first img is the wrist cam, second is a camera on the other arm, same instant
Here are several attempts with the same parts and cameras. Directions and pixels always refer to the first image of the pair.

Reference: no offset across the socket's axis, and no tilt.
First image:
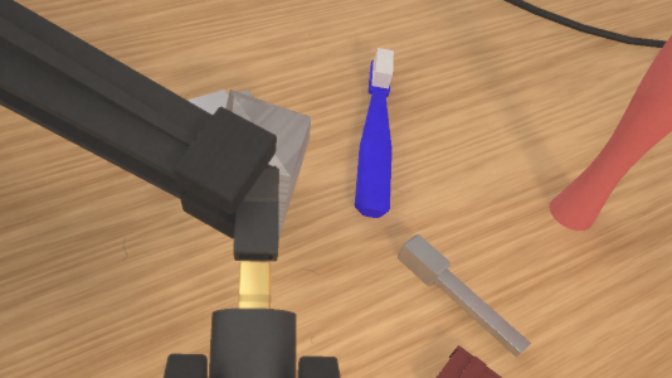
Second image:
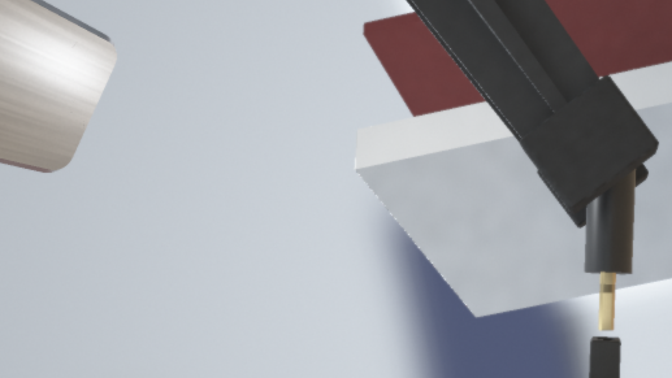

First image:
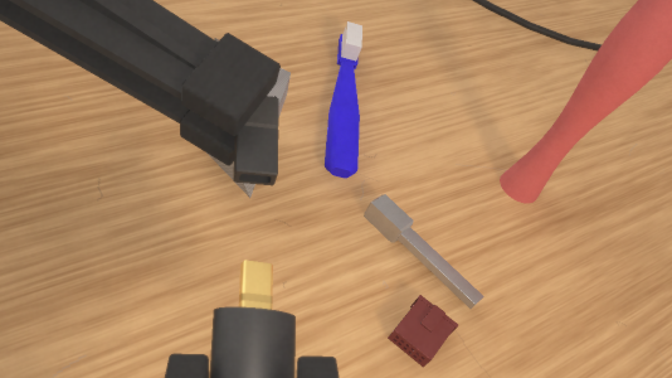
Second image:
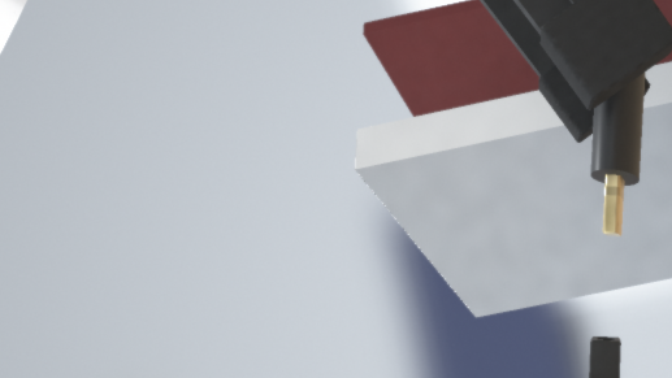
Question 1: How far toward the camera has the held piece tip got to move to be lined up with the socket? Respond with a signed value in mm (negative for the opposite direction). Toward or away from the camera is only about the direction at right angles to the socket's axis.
+0.8
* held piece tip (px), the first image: [256, 263]
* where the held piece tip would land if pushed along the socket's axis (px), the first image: [258, 180]
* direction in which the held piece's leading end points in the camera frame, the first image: [0.02, -0.94, 0.35]

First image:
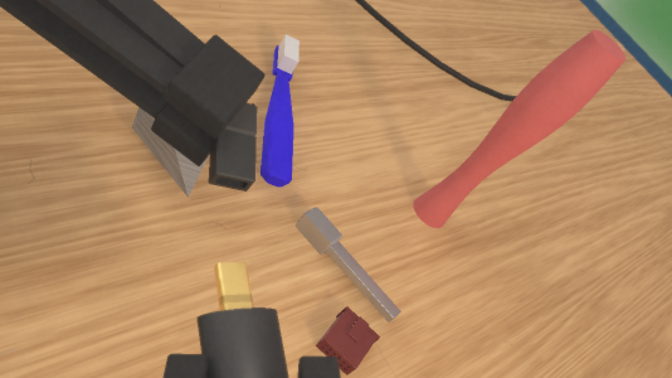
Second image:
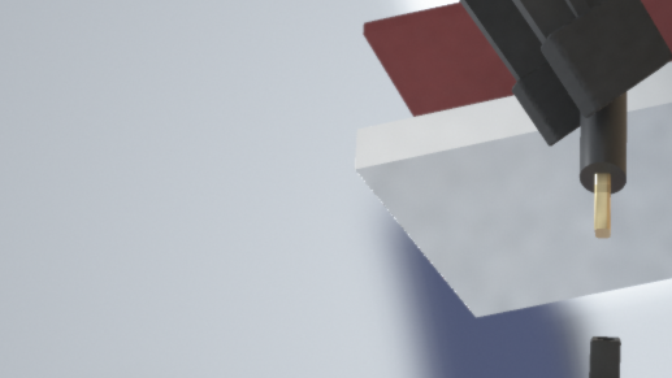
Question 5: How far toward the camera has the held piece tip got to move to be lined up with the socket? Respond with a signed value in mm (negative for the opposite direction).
-1.6
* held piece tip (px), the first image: [229, 264]
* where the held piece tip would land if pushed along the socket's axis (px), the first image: [233, 180]
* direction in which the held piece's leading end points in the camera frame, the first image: [-0.18, -0.93, 0.32]

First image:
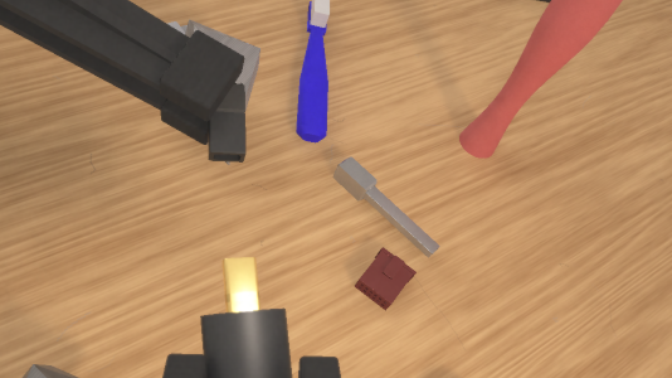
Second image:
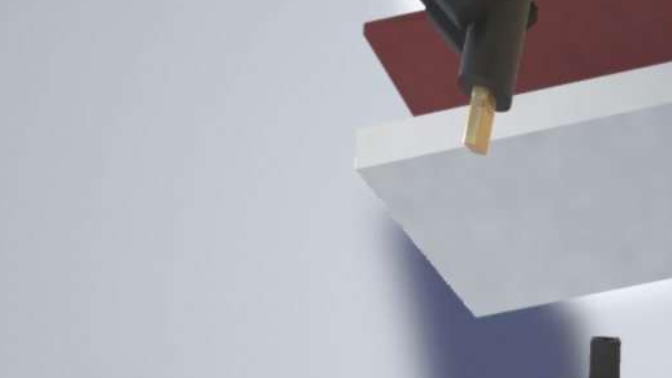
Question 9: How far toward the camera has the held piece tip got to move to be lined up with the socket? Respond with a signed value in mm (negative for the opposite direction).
-32.1
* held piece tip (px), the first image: [238, 258]
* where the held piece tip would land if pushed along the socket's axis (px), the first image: [236, 104]
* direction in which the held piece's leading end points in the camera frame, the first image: [-0.10, -0.98, 0.14]

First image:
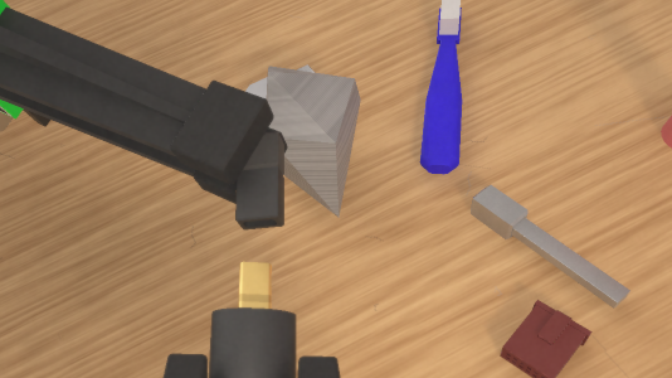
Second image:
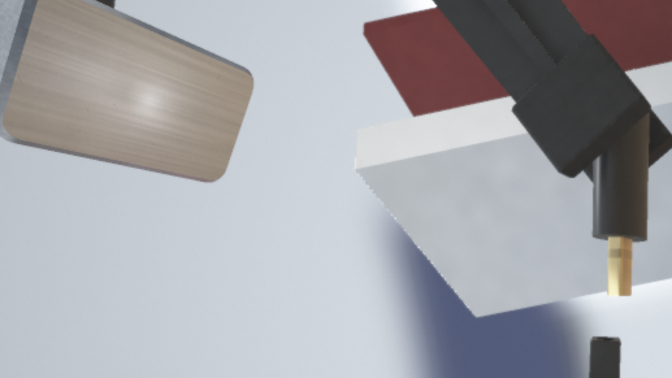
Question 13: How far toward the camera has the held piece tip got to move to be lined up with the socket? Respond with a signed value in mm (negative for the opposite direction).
+3.3
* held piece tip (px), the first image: [255, 264]
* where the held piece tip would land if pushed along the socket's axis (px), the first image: [256, 228]
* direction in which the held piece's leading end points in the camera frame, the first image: [0.01, -0.93, 0.37]
